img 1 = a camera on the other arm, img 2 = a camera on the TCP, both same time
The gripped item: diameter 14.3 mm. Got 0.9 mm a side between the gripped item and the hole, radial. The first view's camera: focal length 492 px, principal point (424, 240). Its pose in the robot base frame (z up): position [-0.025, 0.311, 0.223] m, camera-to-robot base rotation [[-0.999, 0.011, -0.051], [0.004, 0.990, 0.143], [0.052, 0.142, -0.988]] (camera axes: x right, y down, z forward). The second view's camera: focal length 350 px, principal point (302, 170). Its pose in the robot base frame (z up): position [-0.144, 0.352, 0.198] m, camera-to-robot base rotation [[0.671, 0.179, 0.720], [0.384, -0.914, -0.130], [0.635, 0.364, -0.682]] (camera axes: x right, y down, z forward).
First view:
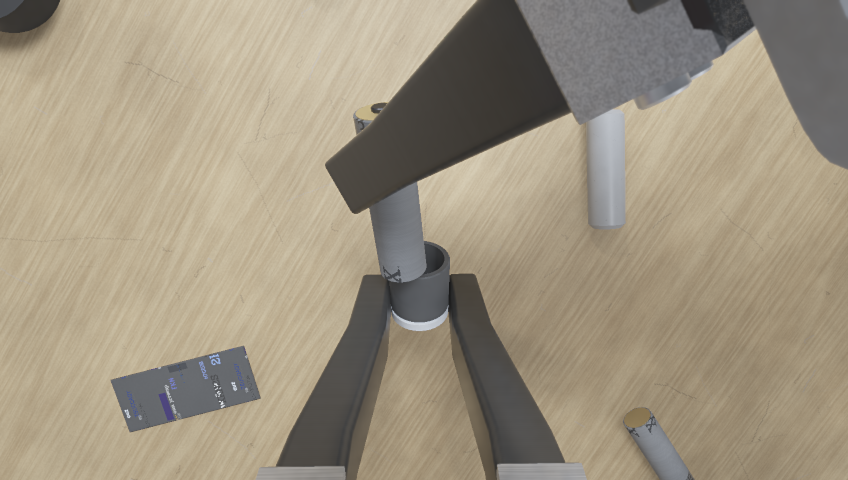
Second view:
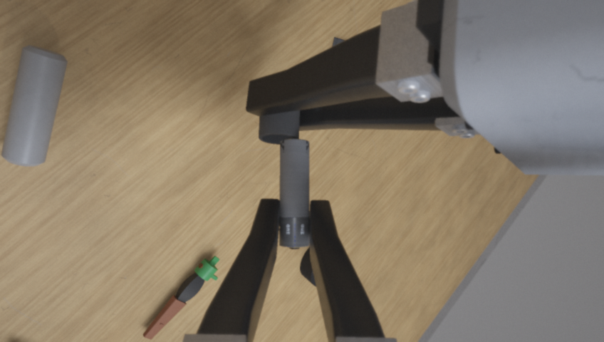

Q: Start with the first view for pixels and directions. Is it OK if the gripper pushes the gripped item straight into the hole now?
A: No. Tilt the gripped item's tail end 5 deg right and 3 deg toward the camera, pivoting on its leading end. Move the gripped item 5 mm right and 6 mm away from the camera. Then guide it straight in.
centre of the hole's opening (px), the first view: (419, 258)
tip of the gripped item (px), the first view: (403, 268)
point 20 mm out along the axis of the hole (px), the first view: (418, 205)
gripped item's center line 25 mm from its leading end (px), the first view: (393, 197)
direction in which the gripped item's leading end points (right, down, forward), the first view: [0.09, 0.83, 0.56]
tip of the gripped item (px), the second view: (294, 141)
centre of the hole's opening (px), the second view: (278, 139)
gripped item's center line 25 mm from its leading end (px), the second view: (294, 192)
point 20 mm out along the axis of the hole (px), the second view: (277, 180)
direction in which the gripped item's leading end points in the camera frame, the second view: [0.00, -1.00, 0.10]
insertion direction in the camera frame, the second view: [0.02, -0.98, 0.19]
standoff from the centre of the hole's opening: 1 mm
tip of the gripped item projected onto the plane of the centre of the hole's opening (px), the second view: (294, 139)
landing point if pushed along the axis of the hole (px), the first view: (403, 270)
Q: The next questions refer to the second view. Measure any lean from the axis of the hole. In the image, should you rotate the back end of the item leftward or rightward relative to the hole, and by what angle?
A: Leftward, 2°
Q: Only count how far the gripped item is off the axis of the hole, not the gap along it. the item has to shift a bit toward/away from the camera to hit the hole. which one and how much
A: away, 1 mm
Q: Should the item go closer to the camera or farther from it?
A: Farther
